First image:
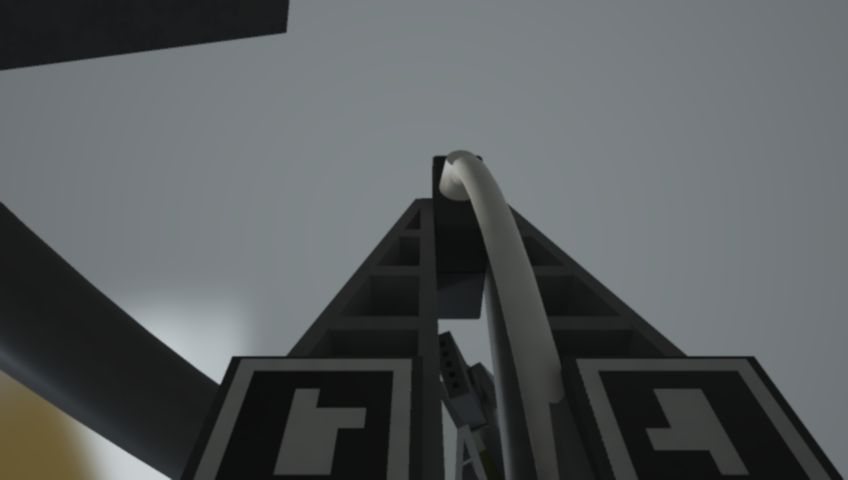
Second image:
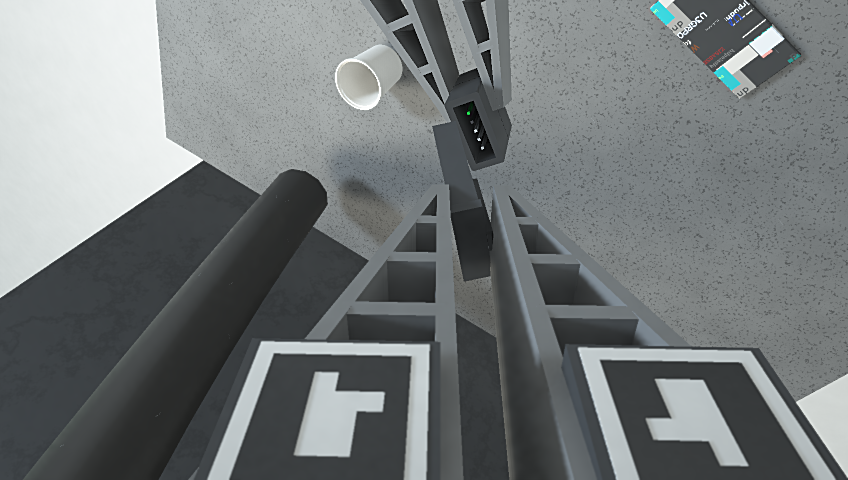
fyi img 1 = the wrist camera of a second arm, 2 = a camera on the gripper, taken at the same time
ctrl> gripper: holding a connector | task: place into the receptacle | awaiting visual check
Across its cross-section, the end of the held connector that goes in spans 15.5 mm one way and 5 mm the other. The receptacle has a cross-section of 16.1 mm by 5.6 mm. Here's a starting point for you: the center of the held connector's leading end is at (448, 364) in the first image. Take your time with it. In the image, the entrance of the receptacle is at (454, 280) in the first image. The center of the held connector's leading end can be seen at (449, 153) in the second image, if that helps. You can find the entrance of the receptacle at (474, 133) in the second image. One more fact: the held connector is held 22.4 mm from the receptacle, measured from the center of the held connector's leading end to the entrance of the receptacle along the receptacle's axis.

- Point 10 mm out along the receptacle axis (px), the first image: (452, 311)
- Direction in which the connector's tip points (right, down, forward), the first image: [-0.23, -0.50, -0.83]
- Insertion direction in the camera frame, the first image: [0.00, -0.72, -0.70]
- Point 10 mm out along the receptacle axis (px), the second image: (469, 149)
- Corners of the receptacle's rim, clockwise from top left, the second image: (452, 107), (473, 100), (496, 157), (475, 163)
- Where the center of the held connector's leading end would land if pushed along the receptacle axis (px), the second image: (465, 115)
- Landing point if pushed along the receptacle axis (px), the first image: (452, 300)

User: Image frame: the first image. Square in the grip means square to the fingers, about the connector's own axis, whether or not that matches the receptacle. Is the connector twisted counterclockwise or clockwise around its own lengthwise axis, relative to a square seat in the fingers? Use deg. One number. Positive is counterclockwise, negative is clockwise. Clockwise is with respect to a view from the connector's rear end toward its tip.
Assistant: +11

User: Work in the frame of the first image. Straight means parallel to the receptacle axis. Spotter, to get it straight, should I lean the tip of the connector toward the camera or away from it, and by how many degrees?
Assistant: Away from the camera, 16°

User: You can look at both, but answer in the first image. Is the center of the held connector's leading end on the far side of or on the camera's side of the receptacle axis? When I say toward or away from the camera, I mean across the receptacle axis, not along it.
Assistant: Camera's side

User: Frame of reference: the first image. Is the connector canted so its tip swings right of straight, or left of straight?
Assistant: Left

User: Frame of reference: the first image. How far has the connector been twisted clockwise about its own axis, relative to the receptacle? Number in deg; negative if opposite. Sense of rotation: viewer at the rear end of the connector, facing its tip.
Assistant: +14
